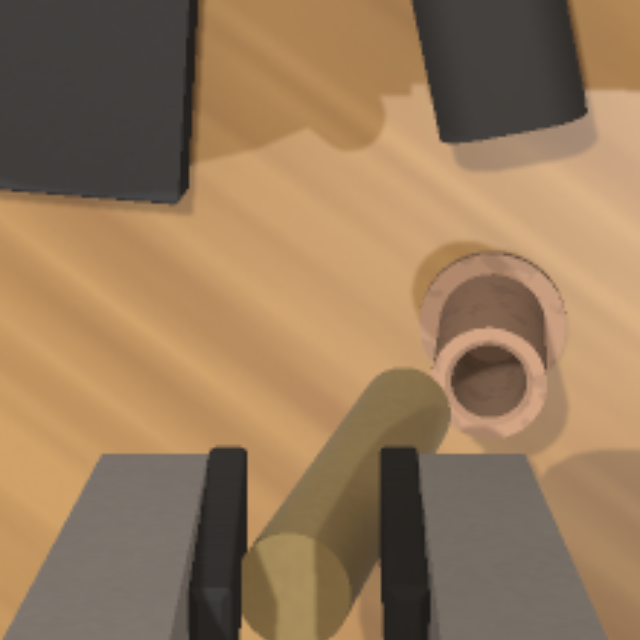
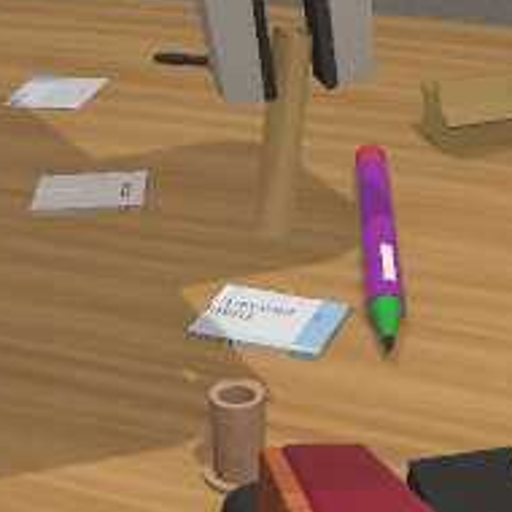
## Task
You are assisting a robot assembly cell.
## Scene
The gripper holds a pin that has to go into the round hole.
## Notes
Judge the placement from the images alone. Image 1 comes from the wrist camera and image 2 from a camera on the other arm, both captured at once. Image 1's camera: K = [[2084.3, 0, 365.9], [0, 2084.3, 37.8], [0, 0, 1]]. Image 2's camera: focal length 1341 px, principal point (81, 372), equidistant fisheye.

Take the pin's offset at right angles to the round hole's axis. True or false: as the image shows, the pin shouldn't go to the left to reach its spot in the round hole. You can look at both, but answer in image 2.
False

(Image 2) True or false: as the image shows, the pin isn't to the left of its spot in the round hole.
True

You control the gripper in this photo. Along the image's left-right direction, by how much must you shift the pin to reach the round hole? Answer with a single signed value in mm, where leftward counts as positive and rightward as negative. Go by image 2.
+8 mm

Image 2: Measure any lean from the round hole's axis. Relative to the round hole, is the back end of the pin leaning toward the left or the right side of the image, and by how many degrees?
Toward the right side, 7 degrees

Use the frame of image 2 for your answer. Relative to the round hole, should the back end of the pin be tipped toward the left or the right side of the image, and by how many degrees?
Toward the left side, 7 degrees

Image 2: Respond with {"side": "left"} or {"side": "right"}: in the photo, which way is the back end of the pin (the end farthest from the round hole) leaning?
{"side": "right"}

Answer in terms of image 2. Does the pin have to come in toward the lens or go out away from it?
out
